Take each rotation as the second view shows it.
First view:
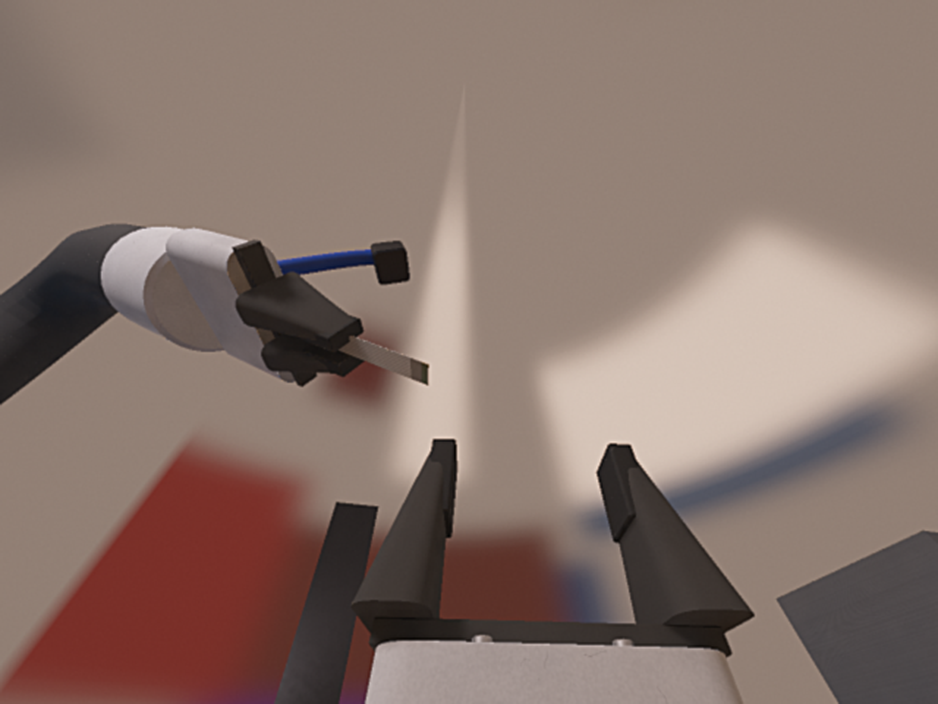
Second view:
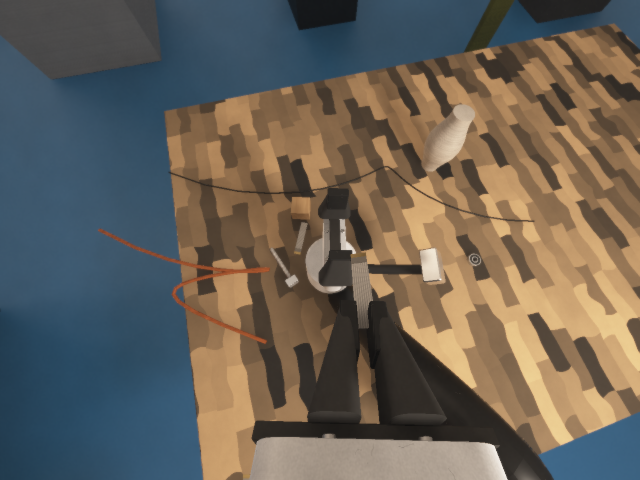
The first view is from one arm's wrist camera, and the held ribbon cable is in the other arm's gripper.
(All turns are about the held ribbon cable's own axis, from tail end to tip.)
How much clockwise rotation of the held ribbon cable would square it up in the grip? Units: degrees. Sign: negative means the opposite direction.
13
